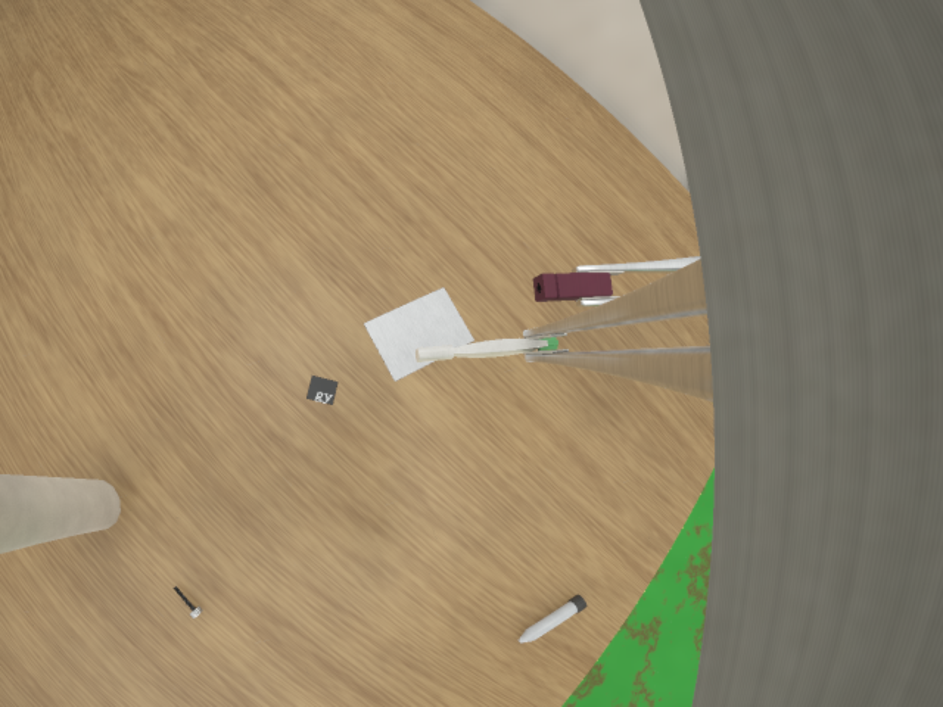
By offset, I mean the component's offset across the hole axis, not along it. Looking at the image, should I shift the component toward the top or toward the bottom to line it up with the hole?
Shift it toward the top of the image.
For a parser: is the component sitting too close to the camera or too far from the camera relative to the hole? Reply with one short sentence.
It is too close to the camera.
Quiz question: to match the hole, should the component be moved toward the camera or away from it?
Away from it
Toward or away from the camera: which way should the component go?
Away from the camera
